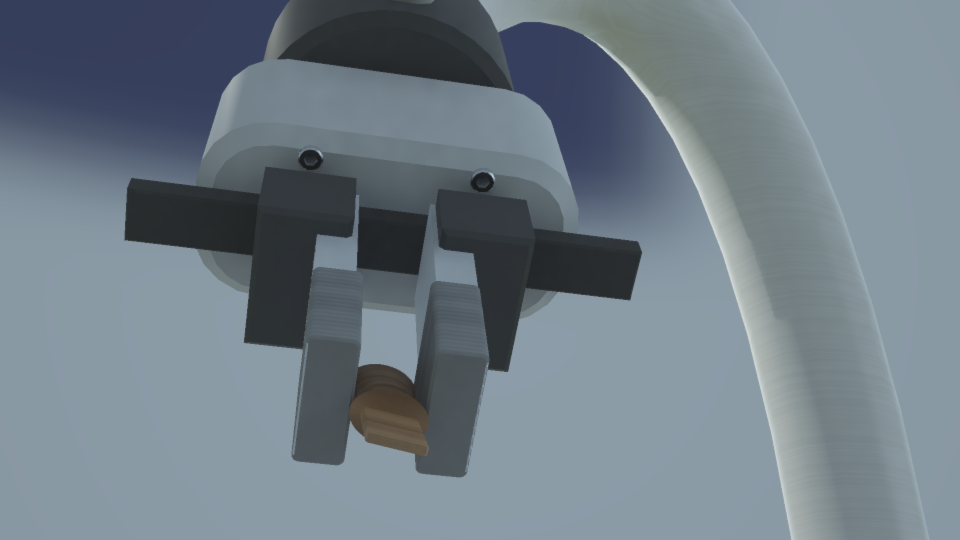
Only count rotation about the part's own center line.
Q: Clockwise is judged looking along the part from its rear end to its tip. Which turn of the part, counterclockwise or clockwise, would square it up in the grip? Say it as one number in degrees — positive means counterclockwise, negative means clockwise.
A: -8
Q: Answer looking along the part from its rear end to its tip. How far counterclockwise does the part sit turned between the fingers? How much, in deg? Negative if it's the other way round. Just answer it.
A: +8
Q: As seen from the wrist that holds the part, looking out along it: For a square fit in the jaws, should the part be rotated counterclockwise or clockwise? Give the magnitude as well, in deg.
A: 8° clockwise
